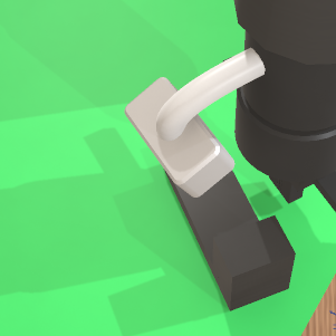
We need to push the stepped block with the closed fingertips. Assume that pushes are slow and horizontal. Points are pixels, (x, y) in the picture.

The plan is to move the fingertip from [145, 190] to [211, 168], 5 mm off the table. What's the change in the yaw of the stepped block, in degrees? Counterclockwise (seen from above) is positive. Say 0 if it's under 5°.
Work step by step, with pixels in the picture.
In the picture, it goes mostly right.
The center of mass is at [234, 235]. Projected to the push's height, it's at [233, 243].
The push's line passes above the center of mass.
Pushing right, above the center of mass, turns it clockwise.
Answer: -28
